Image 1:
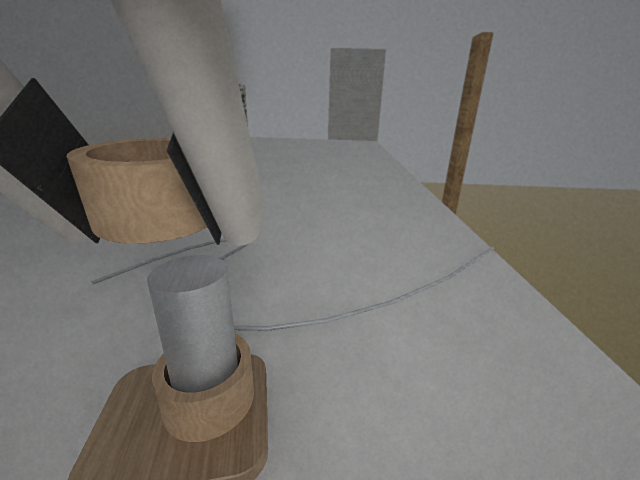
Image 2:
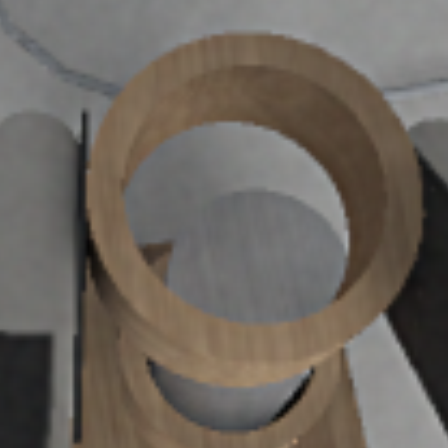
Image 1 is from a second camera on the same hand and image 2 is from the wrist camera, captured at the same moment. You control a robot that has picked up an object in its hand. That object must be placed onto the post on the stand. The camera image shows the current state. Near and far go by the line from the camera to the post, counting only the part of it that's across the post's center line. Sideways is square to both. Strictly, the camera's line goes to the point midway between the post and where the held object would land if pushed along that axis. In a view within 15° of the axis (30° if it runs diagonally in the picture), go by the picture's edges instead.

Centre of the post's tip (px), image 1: [188, 271]
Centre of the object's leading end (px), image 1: [161, 216]
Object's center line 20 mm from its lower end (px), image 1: [147, 152]
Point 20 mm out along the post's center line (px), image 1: [179, 216]
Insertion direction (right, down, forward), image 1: [-0.03, 0.92, 0.39]
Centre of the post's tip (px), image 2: [260, 278]
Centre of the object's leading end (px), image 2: [232, 233]
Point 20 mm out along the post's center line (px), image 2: [280, 236]
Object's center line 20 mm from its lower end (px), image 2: [254, 192]
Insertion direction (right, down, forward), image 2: [-0.01, 0.41, 0.91]
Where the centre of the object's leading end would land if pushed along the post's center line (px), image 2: [217, 276]
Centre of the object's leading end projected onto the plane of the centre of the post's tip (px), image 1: [171, 271]
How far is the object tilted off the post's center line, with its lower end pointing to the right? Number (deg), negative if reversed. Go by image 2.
-2
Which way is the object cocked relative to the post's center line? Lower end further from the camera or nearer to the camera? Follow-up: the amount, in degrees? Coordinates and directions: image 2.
Further, 3°
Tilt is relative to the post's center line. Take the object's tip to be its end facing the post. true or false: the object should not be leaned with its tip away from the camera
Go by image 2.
true
